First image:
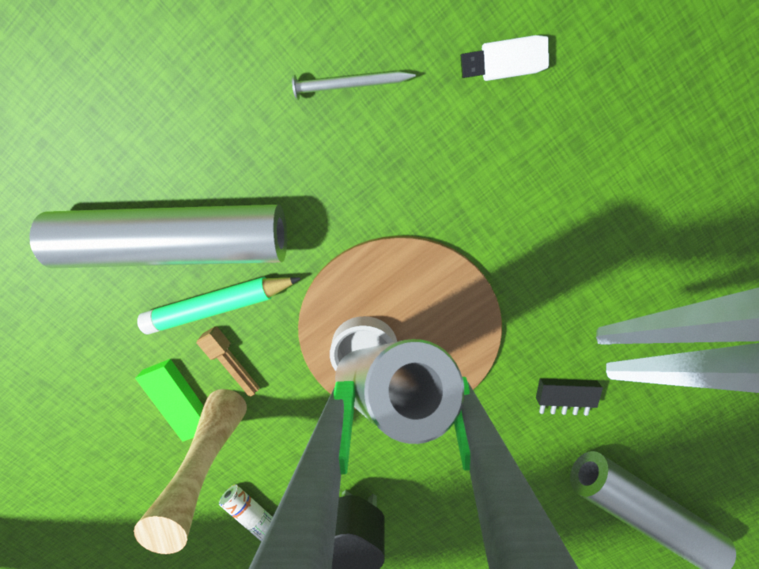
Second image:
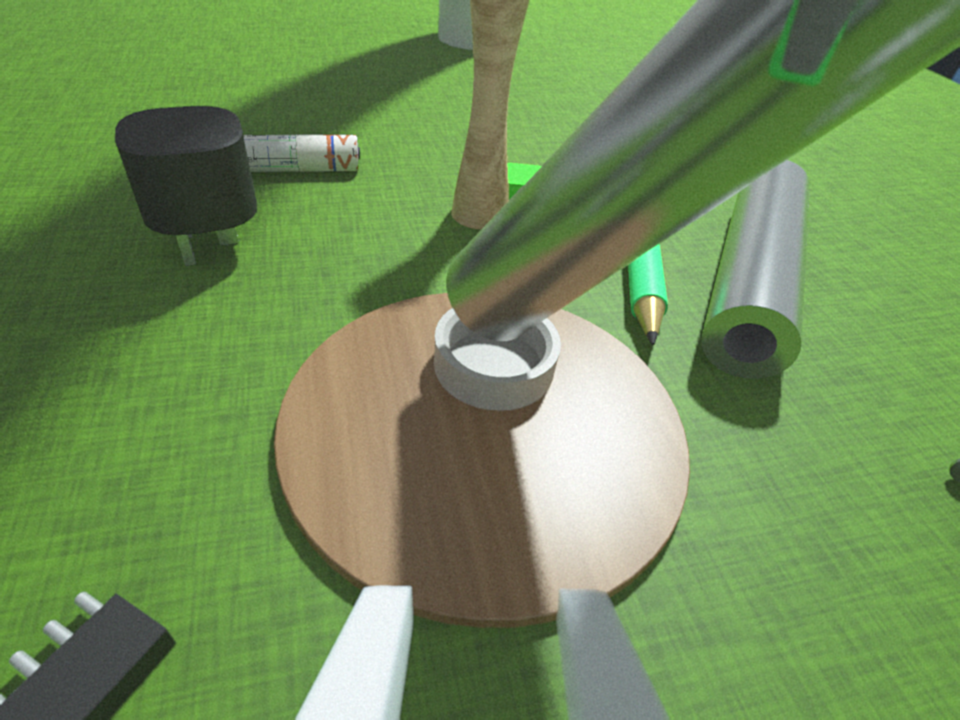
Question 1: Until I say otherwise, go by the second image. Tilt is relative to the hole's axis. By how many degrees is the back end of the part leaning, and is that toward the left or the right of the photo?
26°, toward the right.
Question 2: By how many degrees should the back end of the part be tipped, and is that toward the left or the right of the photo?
26°, toward the left.
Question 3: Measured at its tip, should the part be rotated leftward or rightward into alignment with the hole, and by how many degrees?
Rightward, 26°
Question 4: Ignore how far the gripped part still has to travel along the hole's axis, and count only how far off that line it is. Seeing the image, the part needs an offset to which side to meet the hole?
The right
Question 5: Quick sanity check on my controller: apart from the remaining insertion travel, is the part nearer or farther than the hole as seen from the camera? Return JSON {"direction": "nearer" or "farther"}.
{"direction": "farther"}
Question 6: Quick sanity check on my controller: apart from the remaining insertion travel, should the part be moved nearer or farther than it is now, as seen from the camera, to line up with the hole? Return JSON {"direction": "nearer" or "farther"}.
{"direction": "nearer"}
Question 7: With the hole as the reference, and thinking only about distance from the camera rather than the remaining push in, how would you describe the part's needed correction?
Closer to the camera
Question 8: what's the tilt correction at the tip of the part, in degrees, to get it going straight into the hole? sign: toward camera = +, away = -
+22°
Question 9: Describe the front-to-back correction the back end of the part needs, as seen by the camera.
Leaning away from the camera
